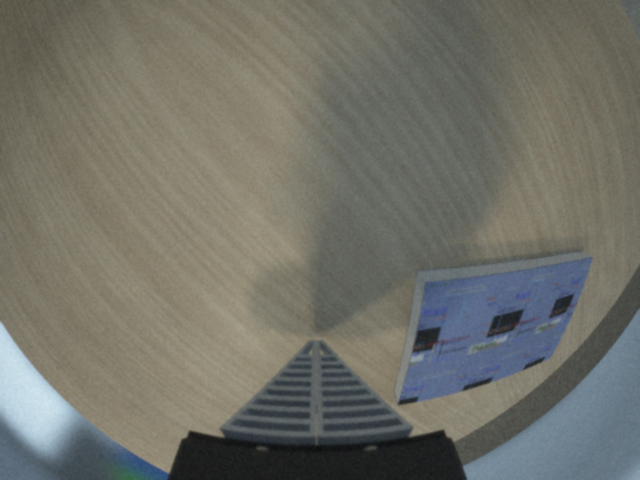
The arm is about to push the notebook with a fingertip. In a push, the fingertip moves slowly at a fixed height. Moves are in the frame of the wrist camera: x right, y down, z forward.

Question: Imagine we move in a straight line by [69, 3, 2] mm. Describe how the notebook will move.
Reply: It slides along with almost no turn.
